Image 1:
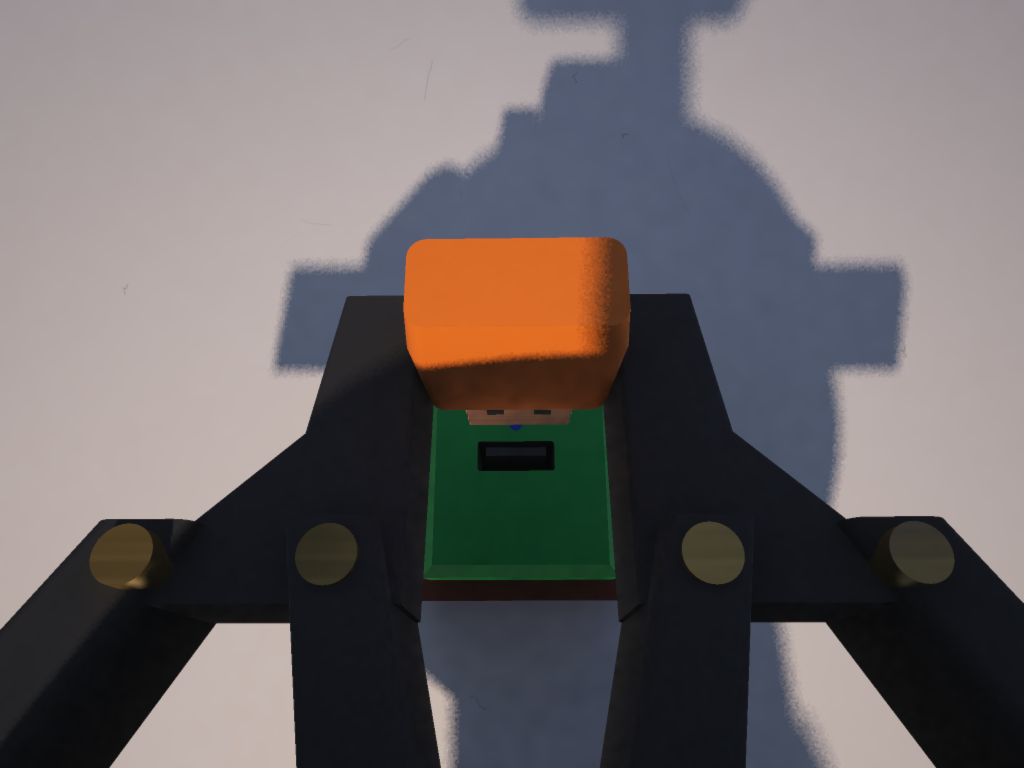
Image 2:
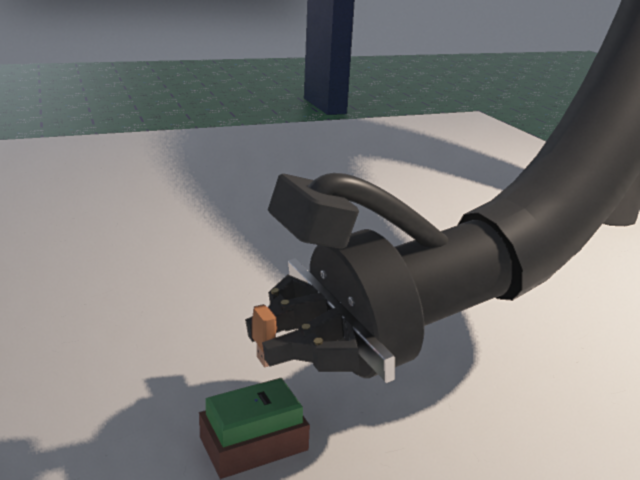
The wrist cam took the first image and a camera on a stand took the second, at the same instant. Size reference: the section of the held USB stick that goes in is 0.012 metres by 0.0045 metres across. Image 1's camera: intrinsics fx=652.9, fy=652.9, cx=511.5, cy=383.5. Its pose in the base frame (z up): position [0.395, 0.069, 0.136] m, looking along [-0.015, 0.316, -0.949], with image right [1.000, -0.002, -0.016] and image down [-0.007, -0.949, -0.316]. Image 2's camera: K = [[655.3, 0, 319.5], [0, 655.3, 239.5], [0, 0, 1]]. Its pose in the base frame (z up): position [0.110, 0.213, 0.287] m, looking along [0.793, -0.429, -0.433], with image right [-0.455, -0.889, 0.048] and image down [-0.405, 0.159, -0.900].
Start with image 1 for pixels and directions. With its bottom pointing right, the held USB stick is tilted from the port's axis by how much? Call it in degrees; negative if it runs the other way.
0

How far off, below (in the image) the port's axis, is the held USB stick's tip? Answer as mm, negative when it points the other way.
-0.4

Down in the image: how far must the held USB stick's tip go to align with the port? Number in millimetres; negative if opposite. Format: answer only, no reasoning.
0.4

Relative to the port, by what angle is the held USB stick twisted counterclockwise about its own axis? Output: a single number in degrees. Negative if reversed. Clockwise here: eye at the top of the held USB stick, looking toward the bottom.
0

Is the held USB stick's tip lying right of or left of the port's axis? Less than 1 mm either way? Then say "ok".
ok

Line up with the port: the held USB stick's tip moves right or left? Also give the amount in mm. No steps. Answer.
0.7 mm left
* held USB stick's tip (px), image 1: (519, 407)
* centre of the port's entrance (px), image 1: (515, 455)
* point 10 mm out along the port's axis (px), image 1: (515, 441)
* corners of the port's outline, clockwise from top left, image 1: (477, 441), (554, 441), (554, 470), (477, 471)
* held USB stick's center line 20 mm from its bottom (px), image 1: (517, 346)
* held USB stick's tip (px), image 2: (263, 361)
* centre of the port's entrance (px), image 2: (264, 398)
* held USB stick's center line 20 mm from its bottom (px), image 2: (264, 331)
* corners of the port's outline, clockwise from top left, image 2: (256, 393), (263, 390), (272, 403), (264, 405)
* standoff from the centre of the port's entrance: 26.2 mm
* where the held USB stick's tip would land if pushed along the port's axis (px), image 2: (263, 397)
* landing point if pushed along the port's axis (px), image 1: (520, 453)
